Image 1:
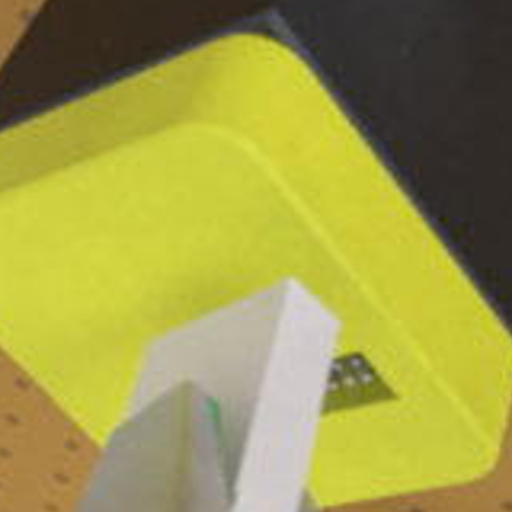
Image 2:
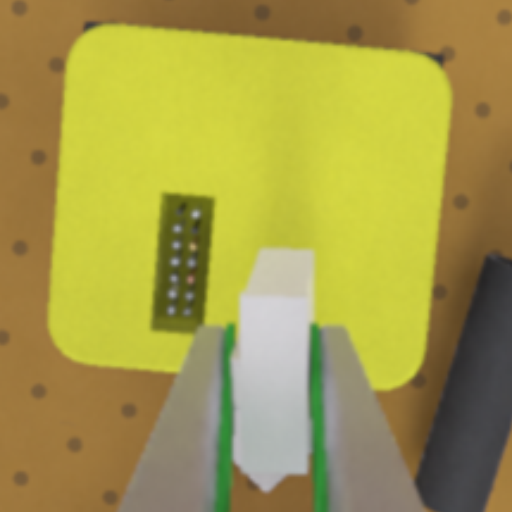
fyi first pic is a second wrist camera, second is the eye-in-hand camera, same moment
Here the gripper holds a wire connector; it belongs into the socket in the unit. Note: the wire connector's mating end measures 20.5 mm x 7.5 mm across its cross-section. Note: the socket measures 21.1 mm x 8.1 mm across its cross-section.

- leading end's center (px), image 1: (242, 330)
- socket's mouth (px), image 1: (304, 392)
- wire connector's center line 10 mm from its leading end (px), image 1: (220, 405)
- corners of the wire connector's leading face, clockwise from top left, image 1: (149, 339), (292, 274), (340, 319), (196, 380)
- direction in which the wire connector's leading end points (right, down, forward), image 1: [0.22, -0.70, 0.68]
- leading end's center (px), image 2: (287, 318)
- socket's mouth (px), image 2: (182, 264)
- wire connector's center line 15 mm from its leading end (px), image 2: (280, 350)
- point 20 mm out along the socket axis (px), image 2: (170, 290)
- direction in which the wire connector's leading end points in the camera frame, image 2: [0.06, -0.17, 0.98]
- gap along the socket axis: 6.4 mm
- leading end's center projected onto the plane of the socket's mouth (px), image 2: (286, 309)
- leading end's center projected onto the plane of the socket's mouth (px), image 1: (260, 286)
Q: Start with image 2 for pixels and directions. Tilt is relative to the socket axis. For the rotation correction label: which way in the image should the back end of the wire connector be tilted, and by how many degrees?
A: Right, 4°
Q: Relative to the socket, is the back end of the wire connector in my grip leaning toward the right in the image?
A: No
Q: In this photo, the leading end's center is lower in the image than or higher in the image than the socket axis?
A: lower
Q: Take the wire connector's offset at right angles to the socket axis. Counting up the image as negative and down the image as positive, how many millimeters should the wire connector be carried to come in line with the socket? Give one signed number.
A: -6.8 mm
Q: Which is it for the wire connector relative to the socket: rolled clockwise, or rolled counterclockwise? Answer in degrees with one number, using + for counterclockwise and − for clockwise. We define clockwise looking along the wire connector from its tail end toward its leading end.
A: 5
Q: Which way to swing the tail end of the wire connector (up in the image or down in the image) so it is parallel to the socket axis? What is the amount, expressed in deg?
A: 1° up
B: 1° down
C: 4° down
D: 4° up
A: D
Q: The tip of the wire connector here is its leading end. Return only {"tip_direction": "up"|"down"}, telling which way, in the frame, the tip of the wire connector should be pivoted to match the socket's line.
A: {"tip_direction": "down"}
